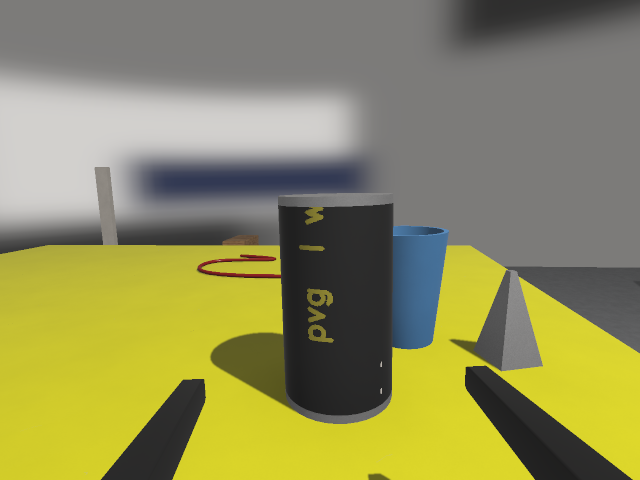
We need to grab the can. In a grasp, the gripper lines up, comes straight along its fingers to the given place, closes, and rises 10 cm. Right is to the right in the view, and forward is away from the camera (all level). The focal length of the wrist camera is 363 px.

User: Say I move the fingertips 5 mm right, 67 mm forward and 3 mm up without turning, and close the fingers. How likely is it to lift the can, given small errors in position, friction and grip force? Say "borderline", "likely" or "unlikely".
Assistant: unlikely
